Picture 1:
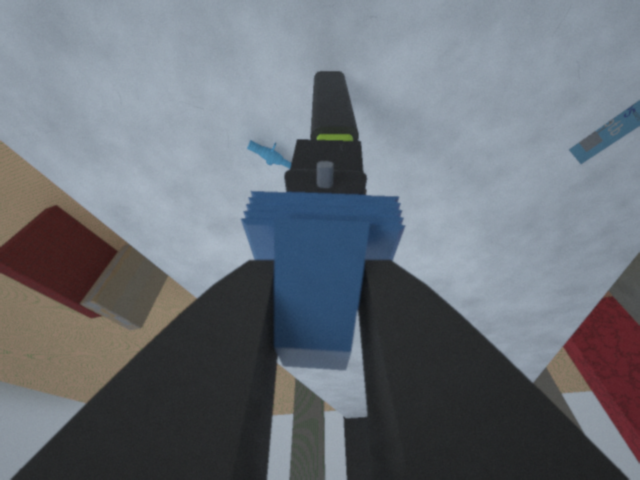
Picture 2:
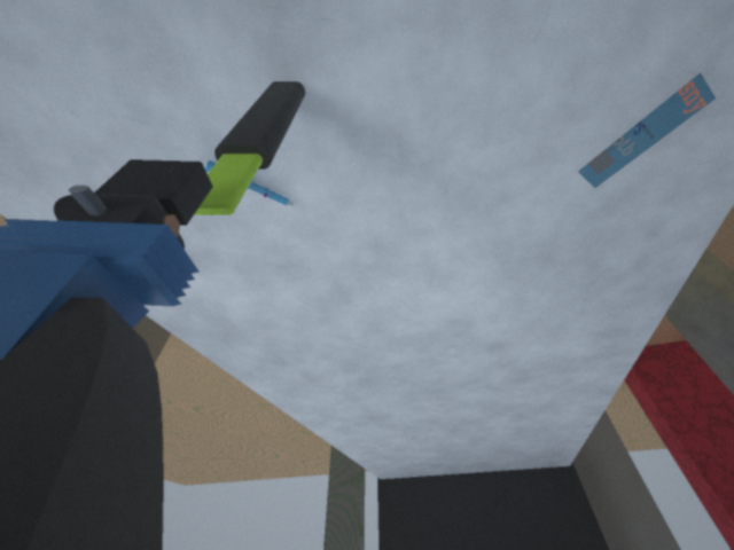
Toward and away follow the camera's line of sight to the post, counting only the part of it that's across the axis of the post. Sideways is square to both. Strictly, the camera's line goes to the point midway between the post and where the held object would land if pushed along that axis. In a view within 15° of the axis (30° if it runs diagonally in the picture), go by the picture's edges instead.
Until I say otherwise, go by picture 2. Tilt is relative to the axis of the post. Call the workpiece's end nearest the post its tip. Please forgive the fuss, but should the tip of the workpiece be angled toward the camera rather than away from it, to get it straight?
No
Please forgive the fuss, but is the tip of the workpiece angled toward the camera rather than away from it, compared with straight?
Yes
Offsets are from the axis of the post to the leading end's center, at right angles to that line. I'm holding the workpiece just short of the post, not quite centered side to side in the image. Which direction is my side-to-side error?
Leftward.
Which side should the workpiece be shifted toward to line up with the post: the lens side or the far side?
the far side
